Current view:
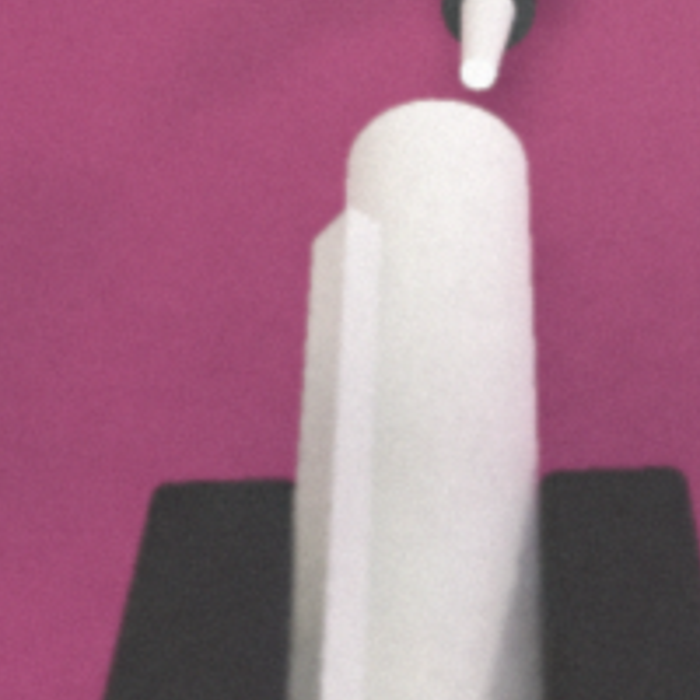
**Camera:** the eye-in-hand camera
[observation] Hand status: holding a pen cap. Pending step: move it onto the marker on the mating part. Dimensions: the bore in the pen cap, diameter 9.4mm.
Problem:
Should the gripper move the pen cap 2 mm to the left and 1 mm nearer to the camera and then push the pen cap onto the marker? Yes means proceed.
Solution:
No. That move goes the wrong way. Tilt the pen cap's rear end 6° to the left and 9° nearer to the camera, pivoting on its leading end. Shift the pen cap 2 mm to the right and 1 mm nearer to the camera. Then slide it straight on.

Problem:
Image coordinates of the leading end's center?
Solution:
(437, 169)

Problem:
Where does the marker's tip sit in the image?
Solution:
(478, 73)

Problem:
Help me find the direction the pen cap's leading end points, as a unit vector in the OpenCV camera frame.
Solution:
[-0.04, -0.71, 0.70]

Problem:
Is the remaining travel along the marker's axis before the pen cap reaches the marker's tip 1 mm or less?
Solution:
no

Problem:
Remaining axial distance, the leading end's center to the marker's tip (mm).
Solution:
13 mm

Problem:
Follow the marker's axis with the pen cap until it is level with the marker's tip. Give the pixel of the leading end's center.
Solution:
(452, 85)
